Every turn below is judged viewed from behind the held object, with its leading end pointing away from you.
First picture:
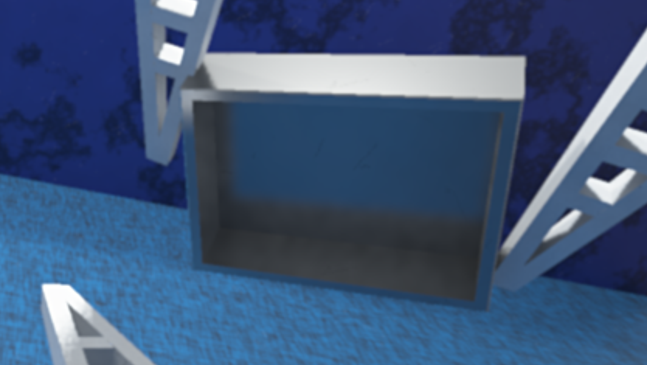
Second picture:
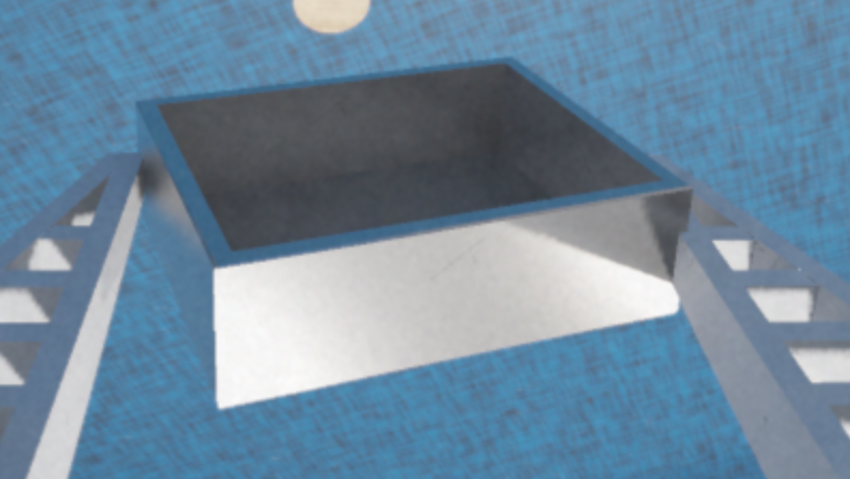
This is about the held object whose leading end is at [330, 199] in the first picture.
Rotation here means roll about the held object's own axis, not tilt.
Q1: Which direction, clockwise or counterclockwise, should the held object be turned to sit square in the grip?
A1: Counterclockwise
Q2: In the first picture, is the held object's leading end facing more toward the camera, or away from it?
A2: Toward
